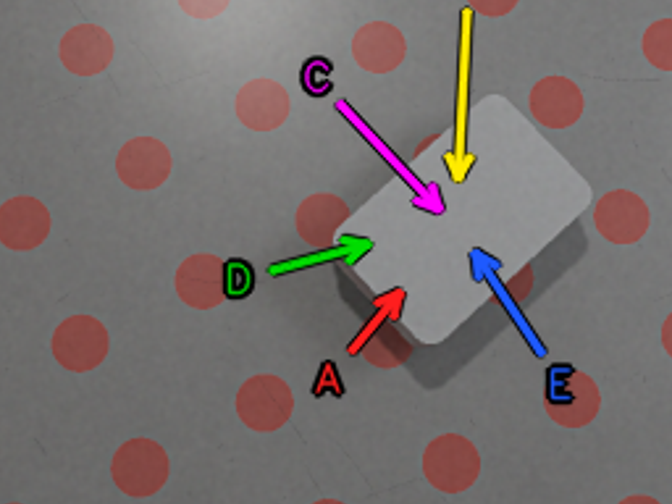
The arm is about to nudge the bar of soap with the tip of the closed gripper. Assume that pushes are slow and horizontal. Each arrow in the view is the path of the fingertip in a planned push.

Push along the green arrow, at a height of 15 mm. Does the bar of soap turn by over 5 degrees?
No

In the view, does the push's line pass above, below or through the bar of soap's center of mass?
Through it

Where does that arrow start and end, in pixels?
From (272, 270) to (366, 244)
